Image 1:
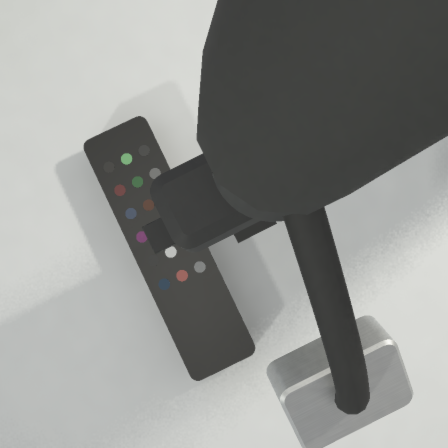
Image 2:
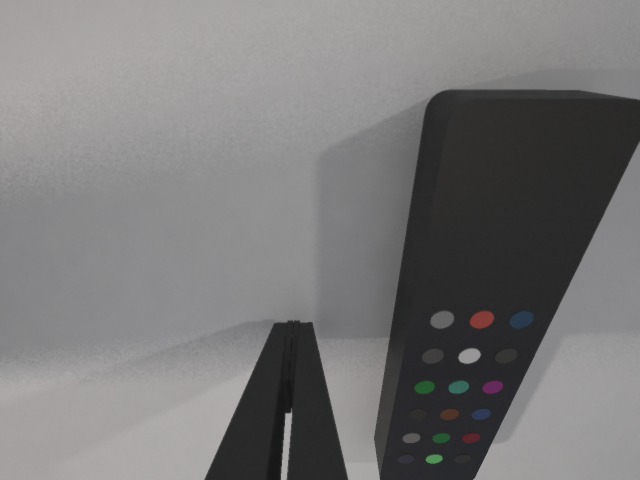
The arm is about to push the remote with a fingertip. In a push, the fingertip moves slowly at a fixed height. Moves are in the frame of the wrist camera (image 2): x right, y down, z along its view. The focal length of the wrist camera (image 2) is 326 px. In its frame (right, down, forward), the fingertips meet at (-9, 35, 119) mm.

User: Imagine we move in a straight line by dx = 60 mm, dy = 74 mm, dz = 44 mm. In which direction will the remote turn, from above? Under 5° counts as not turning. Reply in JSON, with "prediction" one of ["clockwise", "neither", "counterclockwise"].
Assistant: {"prediction": "counterclockwise"}
